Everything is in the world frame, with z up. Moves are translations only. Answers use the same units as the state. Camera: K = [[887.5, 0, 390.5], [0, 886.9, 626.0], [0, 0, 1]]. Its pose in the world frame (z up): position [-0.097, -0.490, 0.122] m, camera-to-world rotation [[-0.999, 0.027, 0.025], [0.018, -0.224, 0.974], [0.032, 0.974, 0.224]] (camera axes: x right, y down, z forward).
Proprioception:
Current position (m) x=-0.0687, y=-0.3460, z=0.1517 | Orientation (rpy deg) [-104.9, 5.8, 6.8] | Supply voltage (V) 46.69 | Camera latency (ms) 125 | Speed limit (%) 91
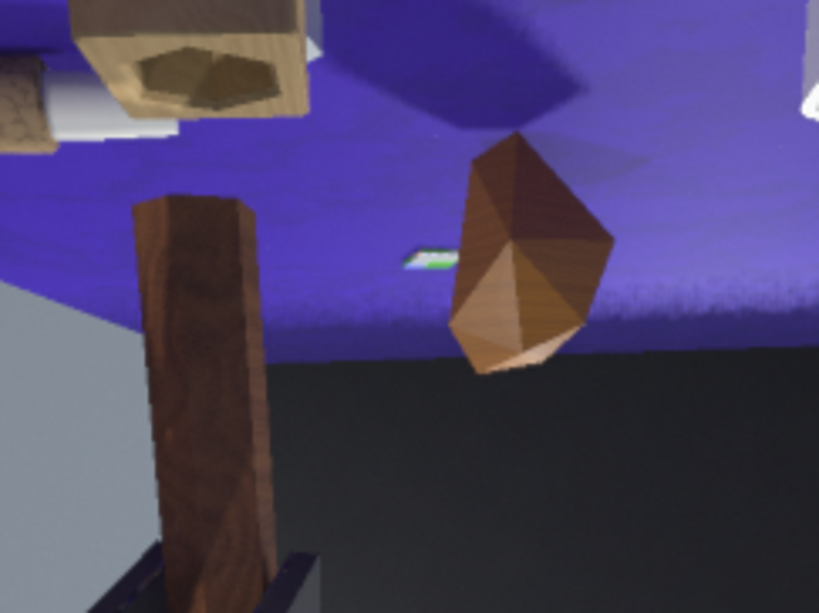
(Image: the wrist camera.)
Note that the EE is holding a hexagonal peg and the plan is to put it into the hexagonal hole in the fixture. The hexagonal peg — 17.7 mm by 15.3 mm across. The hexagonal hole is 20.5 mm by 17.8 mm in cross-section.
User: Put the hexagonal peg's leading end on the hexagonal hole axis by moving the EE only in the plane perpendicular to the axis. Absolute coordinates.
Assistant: x=-0.0724, y=-0.3519, z=0.1517
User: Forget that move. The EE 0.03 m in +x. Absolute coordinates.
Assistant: x=-0.0387, y=-0.3460, z=0.1517
